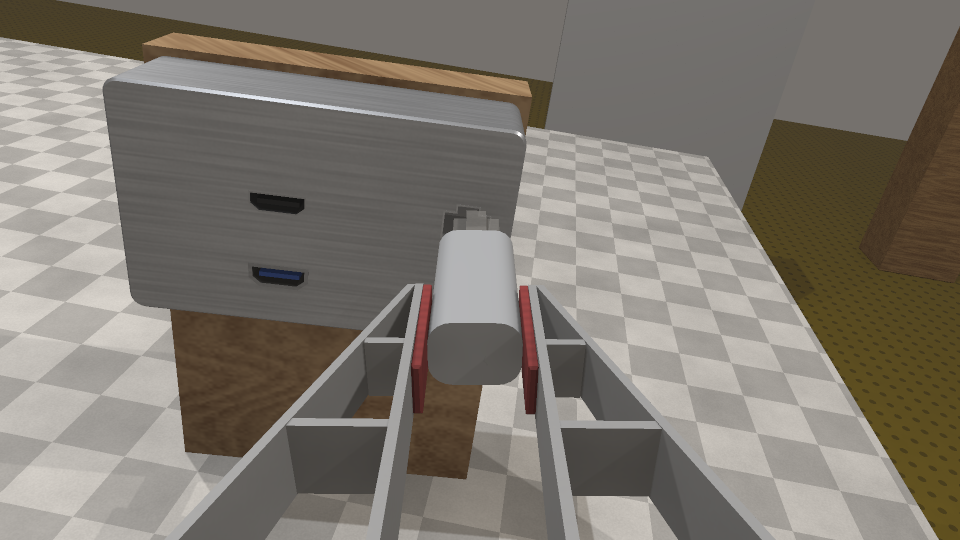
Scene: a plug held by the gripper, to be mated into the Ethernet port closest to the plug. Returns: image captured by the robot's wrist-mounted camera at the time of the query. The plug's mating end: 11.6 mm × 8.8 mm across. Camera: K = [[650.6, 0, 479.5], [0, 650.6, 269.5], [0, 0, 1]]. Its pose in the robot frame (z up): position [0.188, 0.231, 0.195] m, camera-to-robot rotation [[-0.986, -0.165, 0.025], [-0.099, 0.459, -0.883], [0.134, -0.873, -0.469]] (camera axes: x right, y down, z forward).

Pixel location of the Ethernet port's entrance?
(466, 227)

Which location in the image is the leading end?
(476, 229)

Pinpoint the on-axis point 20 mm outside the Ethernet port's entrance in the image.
(464, 261)

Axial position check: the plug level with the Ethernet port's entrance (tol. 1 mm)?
No

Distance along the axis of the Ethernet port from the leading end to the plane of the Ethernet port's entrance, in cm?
0.52 cm

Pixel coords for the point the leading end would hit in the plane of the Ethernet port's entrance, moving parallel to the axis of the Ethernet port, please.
(476, 221)

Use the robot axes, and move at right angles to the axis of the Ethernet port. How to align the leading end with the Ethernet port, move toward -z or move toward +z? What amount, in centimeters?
0.20 cm -z

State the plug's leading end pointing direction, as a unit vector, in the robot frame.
[0.10, -0.99, 0.00]

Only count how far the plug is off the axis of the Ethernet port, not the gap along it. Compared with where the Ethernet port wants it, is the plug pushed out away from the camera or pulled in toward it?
Pulled in

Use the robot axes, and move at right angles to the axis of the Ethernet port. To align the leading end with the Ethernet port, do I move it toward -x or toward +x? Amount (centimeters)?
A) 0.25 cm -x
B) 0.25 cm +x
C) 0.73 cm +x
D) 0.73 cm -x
B

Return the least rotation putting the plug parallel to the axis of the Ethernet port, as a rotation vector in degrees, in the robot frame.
[0, 0, 0]

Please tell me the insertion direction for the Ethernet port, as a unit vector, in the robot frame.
[0.10, -0.99, 0.00]

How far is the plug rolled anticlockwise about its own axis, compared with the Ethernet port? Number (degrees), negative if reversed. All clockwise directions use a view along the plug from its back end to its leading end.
7.0
